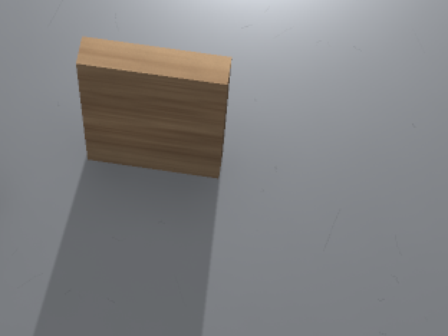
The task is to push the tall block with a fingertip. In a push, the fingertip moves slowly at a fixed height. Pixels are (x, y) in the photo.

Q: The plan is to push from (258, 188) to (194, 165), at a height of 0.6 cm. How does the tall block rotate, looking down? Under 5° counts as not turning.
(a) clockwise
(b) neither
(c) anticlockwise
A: b
